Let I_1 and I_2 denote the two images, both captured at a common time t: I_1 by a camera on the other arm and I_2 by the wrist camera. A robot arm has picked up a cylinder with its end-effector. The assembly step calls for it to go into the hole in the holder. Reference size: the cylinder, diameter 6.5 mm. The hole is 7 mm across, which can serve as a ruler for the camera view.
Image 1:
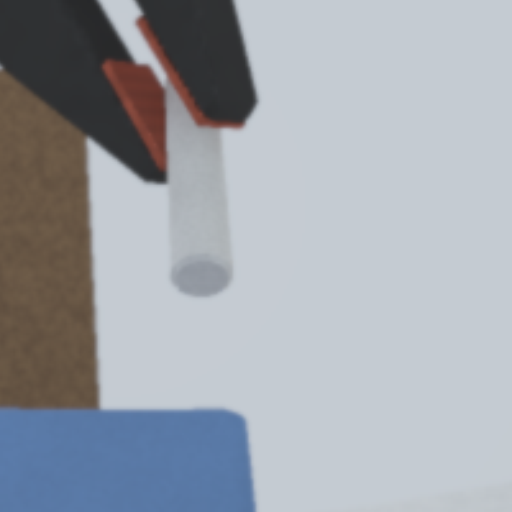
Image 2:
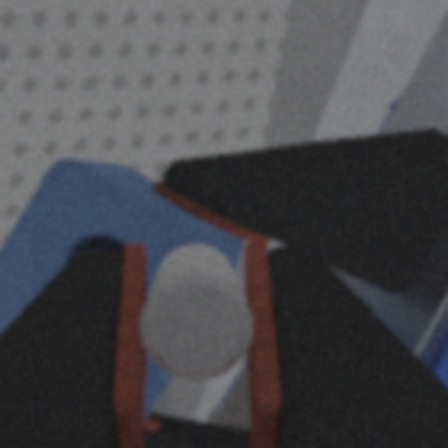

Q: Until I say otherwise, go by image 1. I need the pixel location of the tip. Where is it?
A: (202, 279)

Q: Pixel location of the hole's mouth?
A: (152, 474)

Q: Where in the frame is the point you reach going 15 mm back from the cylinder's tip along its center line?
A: (196, 182)

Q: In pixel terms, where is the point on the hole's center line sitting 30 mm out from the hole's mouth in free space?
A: (144, 261)

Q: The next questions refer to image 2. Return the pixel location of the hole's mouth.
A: (100, 270)

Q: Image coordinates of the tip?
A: (196, 282)

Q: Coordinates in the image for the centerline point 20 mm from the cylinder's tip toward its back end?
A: (196, 304)

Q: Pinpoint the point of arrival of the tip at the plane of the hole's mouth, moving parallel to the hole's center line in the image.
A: (205, 268)

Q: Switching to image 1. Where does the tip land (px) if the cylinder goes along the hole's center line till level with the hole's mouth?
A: (214, 419)

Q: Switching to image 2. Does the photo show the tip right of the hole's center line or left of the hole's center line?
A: Right

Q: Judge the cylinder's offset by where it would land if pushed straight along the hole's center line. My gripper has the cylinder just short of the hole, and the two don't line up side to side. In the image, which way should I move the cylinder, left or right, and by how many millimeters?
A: Left, 10.2 mm

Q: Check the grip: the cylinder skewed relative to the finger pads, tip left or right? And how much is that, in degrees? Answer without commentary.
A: 0.0°

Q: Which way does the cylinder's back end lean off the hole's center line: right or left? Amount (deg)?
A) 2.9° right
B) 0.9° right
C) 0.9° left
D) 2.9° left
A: A

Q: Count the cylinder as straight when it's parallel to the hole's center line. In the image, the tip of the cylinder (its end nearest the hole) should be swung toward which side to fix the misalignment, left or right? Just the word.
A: right
